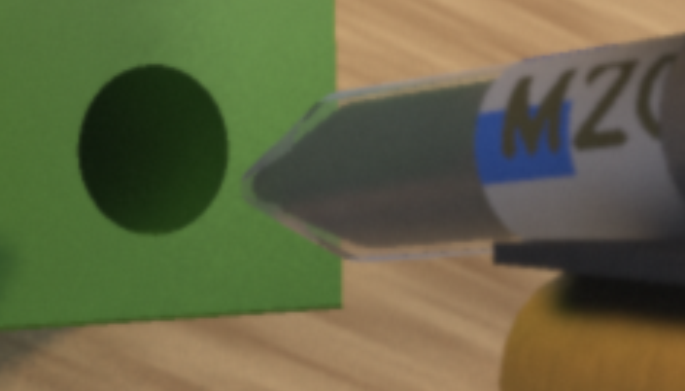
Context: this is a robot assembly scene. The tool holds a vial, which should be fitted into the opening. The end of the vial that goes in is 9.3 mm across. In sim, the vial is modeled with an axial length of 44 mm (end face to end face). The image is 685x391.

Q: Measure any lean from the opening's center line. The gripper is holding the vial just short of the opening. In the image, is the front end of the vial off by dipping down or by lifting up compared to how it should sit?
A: down
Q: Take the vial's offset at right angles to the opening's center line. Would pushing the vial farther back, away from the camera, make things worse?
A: No
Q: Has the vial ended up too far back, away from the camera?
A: No
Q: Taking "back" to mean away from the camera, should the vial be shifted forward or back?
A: back
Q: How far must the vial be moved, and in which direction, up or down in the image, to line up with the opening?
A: 1.9 mm up
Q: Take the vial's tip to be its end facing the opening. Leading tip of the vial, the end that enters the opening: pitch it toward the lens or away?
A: Away
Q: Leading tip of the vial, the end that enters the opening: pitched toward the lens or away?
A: Toward the lens
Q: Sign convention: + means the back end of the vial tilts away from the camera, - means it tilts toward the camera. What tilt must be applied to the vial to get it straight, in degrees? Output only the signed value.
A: -6
